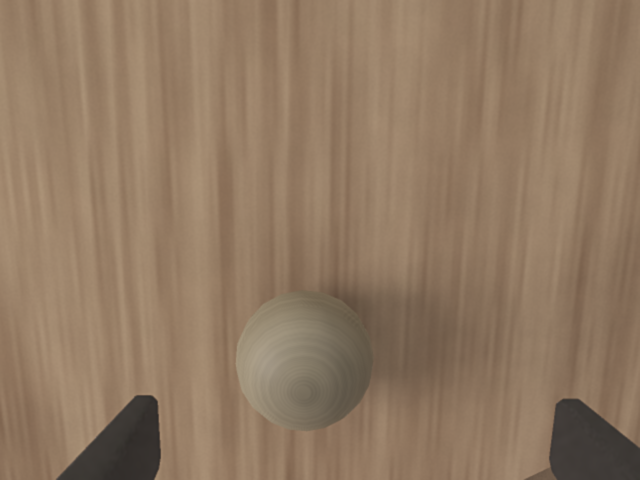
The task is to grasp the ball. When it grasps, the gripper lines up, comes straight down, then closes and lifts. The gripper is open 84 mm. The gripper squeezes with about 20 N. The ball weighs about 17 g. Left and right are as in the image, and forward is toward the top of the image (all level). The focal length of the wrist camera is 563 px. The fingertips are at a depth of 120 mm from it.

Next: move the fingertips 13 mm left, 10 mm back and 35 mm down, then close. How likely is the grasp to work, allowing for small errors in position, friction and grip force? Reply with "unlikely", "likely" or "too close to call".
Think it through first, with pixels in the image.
Open fingertips: (150, 391) and (452, 394)
Their height above the table: 21 mm
Way in: clear.
The fingers overlap it by 17 mm from their tips.
Width at the pads: 36 mm
Once gripped, the pads press on it about 15° from head-on.
Weight: about 17 g
Center of mass: (304, 358), 9 mm horizontally from the middle of where it's gripped
The pads can hold that.
Answer: likely

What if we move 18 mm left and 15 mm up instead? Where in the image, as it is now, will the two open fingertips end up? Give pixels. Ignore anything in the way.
(44, 474) and (491, 476)
